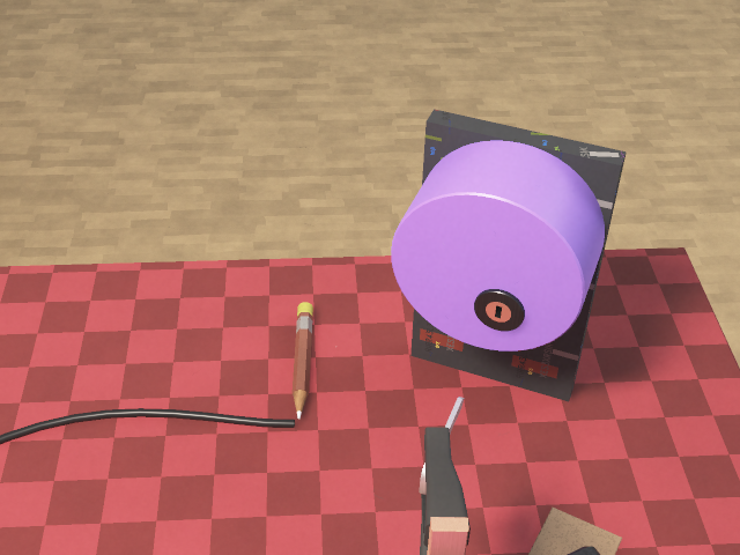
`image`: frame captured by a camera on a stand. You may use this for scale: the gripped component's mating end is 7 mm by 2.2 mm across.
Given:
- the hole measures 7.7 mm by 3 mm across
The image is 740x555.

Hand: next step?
It's lined up and straight, so slide it straight in.
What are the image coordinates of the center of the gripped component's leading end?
[461, 398]
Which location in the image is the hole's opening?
[498, 312]
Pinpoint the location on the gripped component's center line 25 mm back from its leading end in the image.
[444, 438]
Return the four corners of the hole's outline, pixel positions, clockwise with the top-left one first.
[496, 305], [502, 307], [500, 318], [494, 316]
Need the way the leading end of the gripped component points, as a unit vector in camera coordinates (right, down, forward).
[0.37, -0.62, 0.69]
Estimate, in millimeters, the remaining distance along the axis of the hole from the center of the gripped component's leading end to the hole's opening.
62 mm
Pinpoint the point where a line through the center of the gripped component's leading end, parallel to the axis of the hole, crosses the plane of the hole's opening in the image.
[499, 312]
